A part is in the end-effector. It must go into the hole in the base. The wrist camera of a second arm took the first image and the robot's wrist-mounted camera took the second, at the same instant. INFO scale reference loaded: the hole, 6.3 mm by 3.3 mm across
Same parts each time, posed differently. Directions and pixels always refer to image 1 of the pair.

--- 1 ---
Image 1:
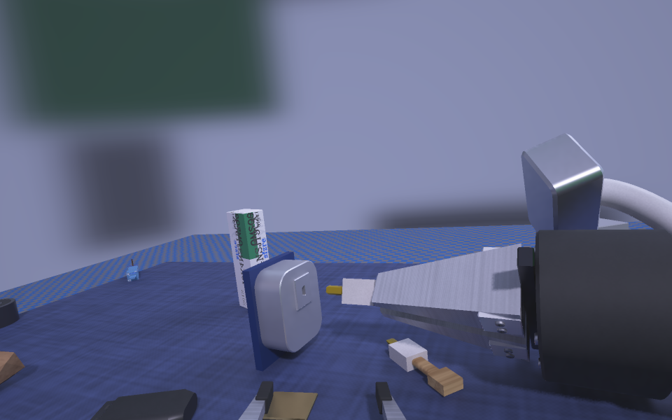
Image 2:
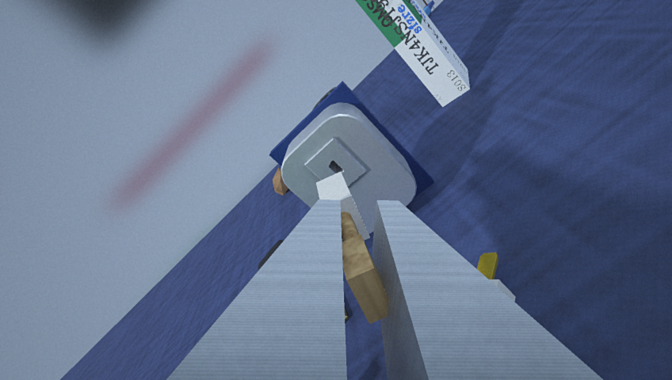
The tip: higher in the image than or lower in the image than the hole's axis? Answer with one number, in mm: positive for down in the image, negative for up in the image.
-2
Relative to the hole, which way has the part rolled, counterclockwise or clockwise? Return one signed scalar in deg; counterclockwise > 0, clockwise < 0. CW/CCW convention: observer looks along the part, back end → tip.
-21
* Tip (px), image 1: (326, 289)
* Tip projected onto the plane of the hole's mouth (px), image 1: (303, 288)

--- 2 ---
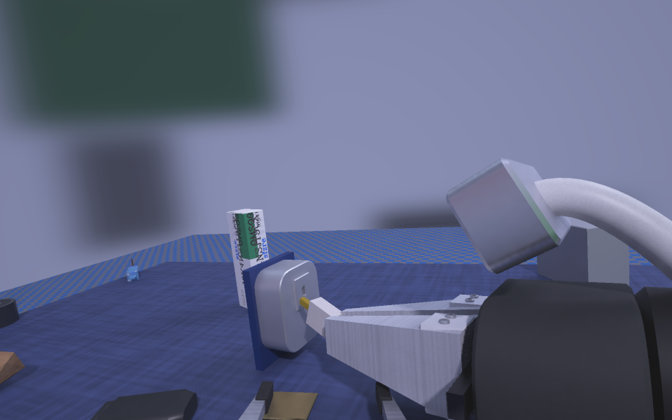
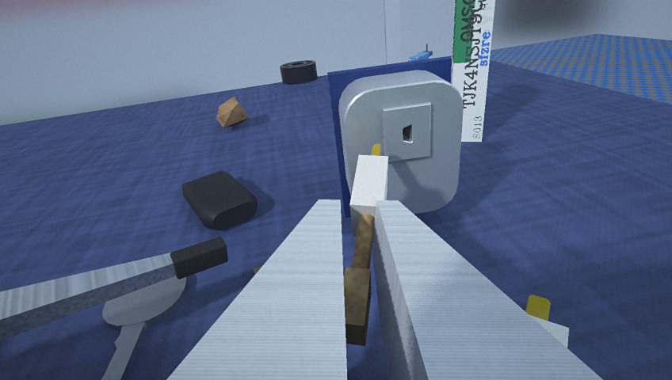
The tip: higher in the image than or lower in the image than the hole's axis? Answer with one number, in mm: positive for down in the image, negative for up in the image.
+6
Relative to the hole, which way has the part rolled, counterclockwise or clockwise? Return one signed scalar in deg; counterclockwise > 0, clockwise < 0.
-2
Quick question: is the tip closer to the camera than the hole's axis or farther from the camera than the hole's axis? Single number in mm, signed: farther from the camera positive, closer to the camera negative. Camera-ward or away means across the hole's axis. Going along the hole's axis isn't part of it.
-10
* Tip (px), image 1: (300, 300)
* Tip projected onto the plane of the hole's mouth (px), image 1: (293, 299)

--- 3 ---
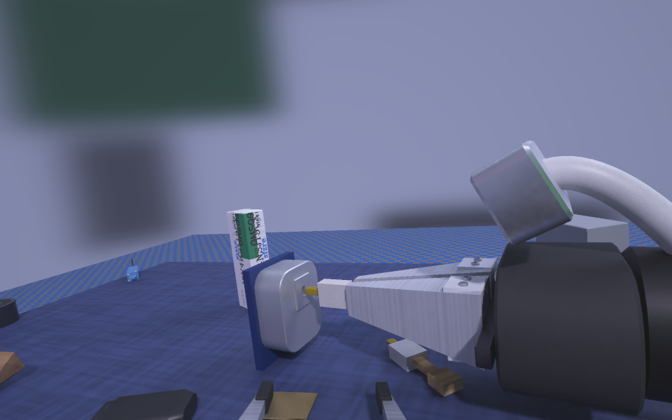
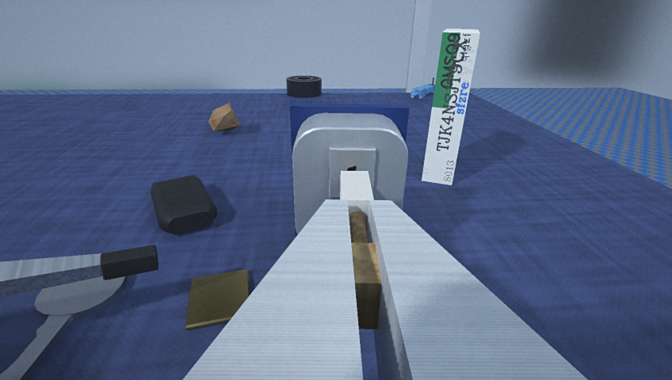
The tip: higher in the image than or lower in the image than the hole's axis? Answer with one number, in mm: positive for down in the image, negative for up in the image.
0
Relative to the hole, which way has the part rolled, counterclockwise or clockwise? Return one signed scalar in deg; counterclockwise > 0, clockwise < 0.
0
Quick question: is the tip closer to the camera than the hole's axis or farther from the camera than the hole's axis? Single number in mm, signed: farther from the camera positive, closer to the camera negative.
0
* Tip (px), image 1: (306, 291)
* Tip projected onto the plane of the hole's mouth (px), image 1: (303, 290)

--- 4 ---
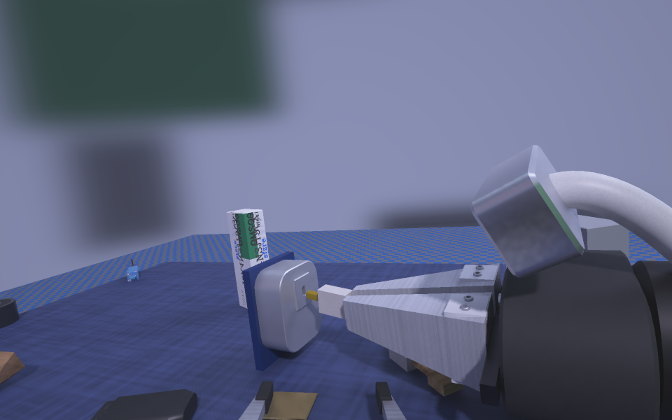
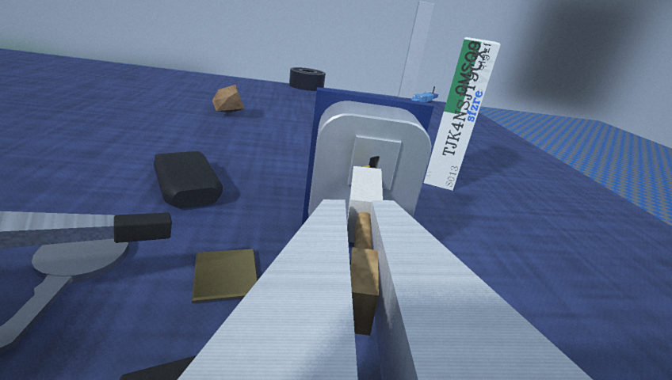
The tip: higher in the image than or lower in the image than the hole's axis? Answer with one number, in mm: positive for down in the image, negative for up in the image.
+2
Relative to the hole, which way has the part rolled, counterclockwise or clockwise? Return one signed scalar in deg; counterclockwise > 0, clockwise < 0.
+3
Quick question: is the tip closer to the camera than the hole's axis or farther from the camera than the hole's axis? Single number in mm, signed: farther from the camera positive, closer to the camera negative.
-3
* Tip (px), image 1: (307, 294)
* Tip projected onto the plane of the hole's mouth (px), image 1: (301, 294)

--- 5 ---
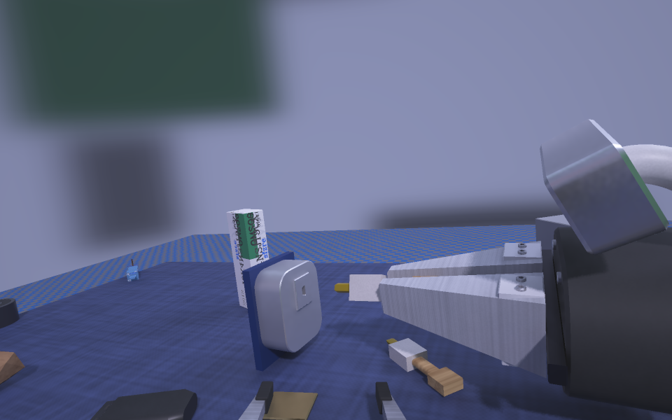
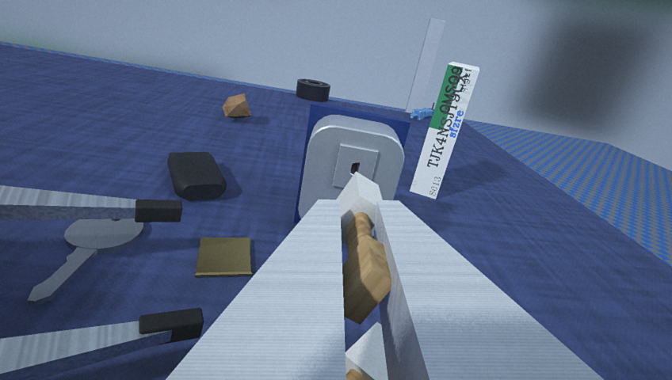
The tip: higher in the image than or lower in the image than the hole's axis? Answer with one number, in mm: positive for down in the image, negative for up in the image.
-3
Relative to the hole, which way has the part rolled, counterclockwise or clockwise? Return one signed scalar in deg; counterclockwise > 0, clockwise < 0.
-22
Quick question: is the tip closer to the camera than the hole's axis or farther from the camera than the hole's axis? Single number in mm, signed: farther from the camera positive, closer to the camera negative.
-3
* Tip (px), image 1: (335, 287)
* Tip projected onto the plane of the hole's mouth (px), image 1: (301, 285)
